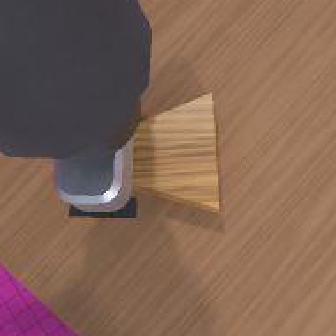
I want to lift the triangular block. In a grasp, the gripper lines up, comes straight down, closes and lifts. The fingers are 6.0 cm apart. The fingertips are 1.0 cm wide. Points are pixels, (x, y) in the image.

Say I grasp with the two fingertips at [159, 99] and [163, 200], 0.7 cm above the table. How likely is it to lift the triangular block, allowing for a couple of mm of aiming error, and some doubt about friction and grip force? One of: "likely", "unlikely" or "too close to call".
too close to call
